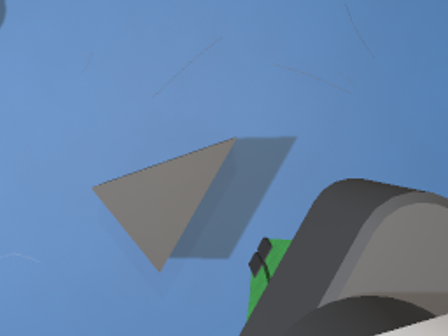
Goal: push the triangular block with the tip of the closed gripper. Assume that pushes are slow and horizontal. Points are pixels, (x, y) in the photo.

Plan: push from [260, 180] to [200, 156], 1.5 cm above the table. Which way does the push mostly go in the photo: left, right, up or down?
left

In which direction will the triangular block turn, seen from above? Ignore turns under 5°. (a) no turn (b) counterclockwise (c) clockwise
b
